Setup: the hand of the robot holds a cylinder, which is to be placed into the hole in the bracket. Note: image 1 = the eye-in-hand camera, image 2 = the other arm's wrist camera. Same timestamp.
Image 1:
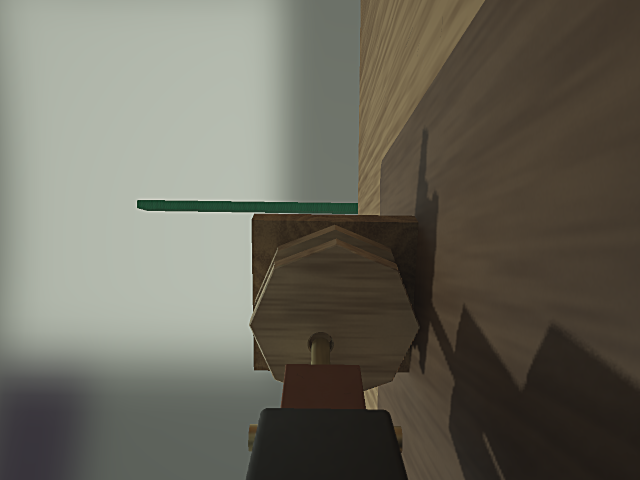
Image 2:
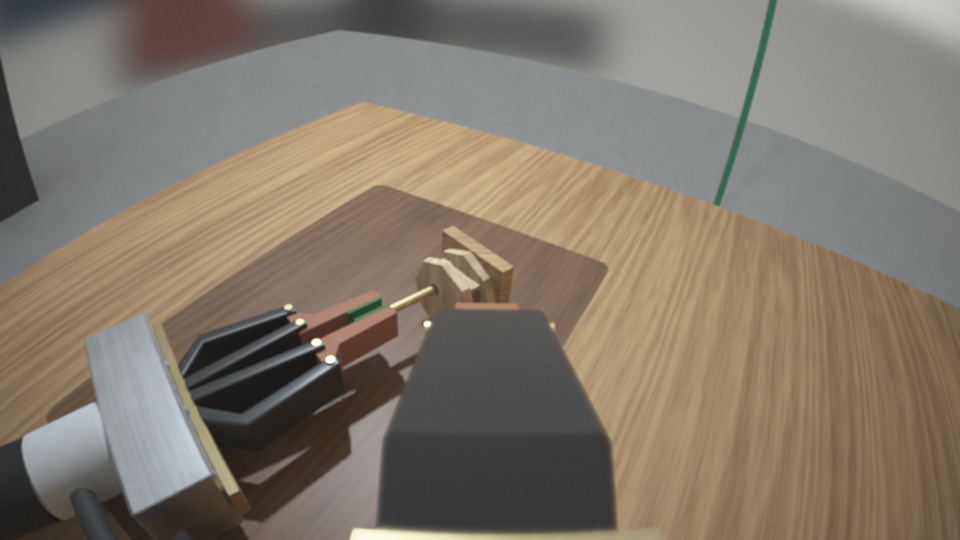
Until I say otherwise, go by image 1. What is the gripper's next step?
It's lined up and straight, so push it straight in.
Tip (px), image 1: [320, 345]
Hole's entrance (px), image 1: [320, 344]
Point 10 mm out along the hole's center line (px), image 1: [320, 358]
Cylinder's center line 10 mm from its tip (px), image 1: [320, 360]
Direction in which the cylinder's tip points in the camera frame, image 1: [0.00, -0.28, 0.96]
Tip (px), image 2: [433, 289]
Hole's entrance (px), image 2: [434, 289]
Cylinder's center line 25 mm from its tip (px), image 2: [401, 305]
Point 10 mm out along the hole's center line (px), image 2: [421, 295]
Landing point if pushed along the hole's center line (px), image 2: [434, 289]
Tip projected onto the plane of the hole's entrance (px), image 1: [320, 345]
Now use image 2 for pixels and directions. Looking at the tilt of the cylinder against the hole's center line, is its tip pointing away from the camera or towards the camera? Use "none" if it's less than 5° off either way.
none
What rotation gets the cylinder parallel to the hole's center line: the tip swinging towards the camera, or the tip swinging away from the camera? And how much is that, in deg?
0°
